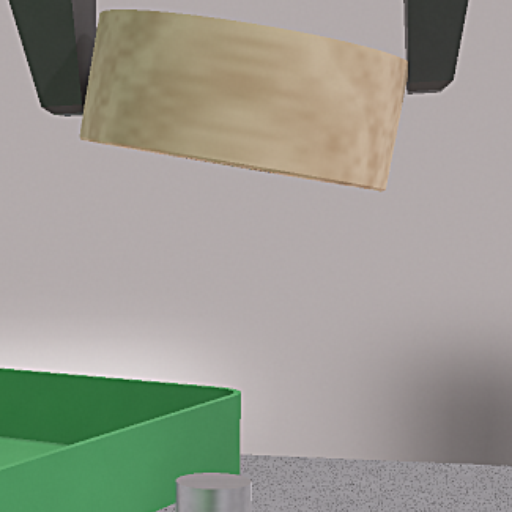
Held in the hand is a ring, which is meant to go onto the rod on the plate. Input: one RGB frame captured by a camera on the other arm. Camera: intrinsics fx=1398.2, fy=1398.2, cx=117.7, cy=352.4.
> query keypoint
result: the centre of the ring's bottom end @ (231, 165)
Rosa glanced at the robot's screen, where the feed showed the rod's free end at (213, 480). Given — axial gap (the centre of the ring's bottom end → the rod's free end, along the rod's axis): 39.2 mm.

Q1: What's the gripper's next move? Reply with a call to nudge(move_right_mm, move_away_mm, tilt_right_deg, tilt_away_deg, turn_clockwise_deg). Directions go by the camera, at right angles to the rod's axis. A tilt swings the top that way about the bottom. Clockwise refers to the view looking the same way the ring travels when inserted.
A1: nudge(-1.9, -20.6, -10, 0, 0)
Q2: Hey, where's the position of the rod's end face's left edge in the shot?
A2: (175, 480)
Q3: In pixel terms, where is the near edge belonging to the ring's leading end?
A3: (232, 164)
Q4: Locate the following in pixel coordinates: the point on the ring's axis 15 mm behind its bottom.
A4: (251, 54)
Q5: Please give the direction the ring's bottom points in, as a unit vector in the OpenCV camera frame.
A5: [-0.17, 0.98, 0.14]
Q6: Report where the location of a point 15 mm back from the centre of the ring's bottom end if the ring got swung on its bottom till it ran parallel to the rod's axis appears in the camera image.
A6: (232, 53)
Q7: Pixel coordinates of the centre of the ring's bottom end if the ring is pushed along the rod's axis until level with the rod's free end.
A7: (228, 448)
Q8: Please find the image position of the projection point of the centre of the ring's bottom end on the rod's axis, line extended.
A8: (216, 165)
